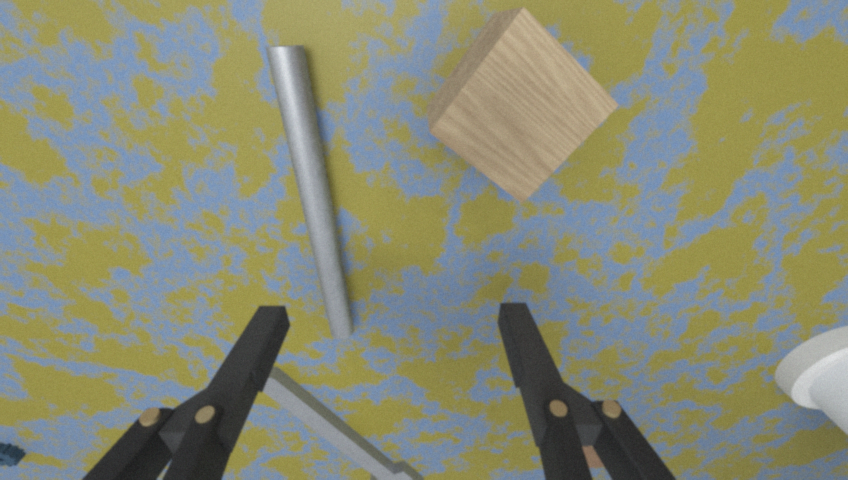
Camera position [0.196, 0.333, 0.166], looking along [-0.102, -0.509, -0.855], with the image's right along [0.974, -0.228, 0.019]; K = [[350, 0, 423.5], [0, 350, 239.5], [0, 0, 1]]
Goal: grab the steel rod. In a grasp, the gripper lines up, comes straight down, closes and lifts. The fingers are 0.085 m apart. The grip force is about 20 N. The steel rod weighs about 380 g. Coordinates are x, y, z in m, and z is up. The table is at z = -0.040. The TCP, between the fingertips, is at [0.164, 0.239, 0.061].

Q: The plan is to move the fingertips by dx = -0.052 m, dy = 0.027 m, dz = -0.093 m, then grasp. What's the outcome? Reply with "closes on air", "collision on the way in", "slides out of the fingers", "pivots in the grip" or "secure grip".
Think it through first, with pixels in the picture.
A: Open fingertips: [238, 191] and [378, 190]
Their height above the table: 0.007 m
Way in: clear.
The fingers overlap it by 0.011 m from their tips.
Width at the pads: 0.018 m
Once gripped, the pads press on it head-on.
Weight: about 380 g
Center of mass: [320, 220], 0.020 m horizontally from the middle of where it's gripped
The pads can hold that.
Answer: secure grip
